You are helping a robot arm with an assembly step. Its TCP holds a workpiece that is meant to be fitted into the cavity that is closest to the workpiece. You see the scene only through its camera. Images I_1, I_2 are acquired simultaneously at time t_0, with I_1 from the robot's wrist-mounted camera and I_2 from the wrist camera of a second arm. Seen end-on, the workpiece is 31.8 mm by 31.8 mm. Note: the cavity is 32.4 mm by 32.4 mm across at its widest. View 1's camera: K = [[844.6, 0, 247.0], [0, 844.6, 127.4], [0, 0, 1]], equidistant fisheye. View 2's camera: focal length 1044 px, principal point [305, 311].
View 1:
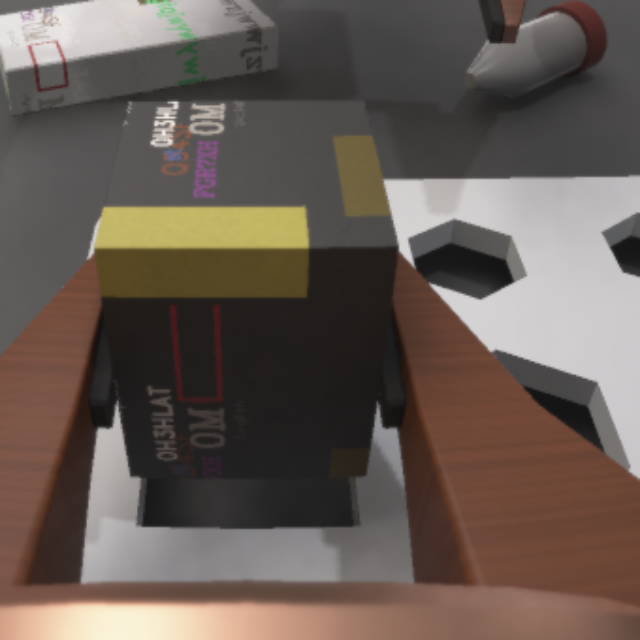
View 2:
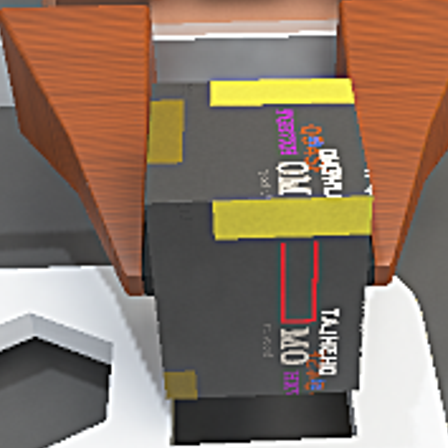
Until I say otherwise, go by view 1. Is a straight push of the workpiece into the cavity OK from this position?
Yes. It's lined up and straight, so push it straight in.
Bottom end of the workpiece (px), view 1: [248, 393]
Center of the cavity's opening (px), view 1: [248, 442]
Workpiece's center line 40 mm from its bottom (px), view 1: [246, 165]
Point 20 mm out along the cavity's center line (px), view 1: [248, 355]
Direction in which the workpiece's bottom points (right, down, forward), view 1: [0.01, 0.86, 0.50]
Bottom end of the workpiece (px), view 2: [259, 328]
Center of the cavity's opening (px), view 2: [260, 373]
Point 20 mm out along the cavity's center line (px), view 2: [258, 292]
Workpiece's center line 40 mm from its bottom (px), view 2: [255, 136]
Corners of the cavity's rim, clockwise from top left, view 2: [173, 317], [339, 310], [357, 436], [169, 446]
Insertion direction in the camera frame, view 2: [-0.01, 0.73, 0.68]
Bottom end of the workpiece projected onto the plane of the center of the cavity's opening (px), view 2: [260, 374]
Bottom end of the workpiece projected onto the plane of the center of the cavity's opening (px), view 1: [248, 441]
